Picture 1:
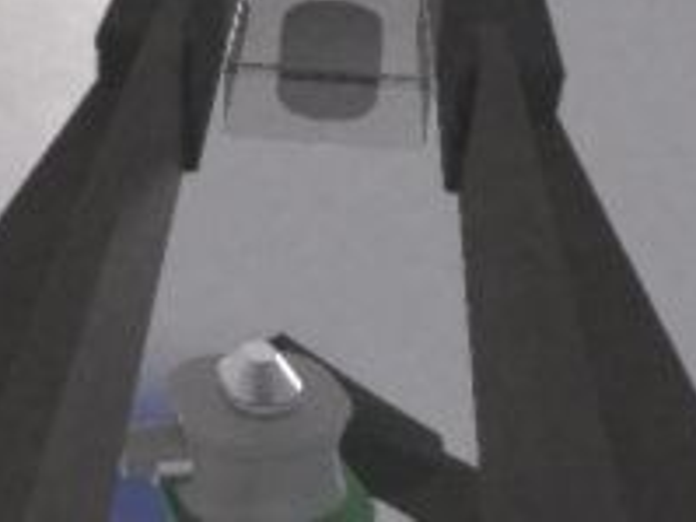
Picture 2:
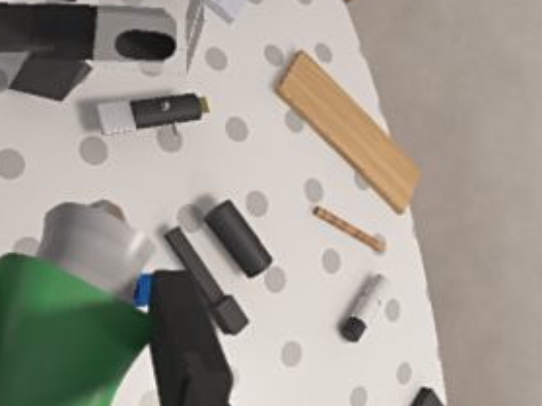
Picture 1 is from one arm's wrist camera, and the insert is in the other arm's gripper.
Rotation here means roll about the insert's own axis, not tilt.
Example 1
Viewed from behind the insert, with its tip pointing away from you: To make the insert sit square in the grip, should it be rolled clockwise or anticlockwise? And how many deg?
23 degrees anticlockwise
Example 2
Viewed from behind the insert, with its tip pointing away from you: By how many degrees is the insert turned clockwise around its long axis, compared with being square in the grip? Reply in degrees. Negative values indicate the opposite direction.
23
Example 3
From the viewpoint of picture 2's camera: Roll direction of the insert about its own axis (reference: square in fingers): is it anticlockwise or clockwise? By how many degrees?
23 degrees clockwise
